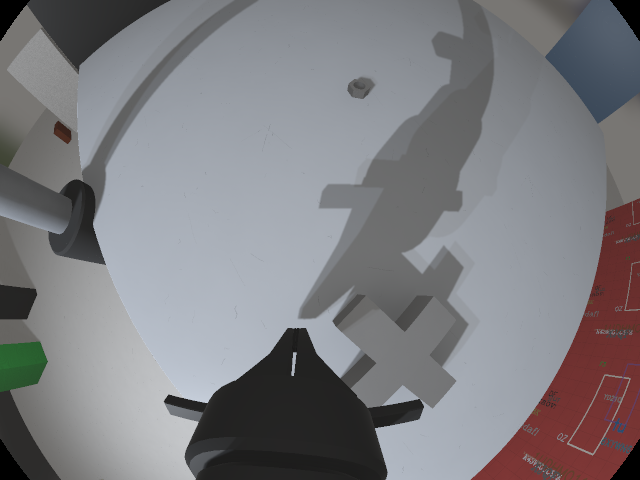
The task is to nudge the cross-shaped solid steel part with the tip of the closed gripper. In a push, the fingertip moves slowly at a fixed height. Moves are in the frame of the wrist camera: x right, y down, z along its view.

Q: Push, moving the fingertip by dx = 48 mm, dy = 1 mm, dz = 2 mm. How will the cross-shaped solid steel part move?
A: It slides, and turns clockwise by about 20° (seen from above).
